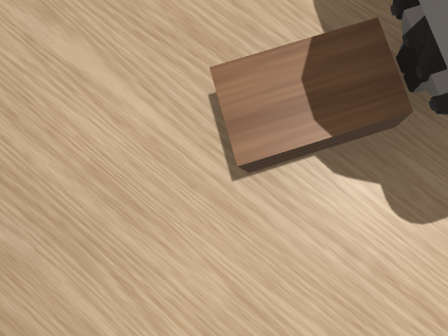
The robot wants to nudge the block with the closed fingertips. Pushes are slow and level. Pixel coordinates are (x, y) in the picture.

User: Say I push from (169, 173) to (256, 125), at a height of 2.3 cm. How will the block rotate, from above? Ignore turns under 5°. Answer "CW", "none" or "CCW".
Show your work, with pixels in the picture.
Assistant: In the picture, it goes mostly right.
The center of mass is at (310, 99).
The push's line passes through the center of mass.
Pushing right, through the center of mass, slides it with almost no turn.
Answer: none
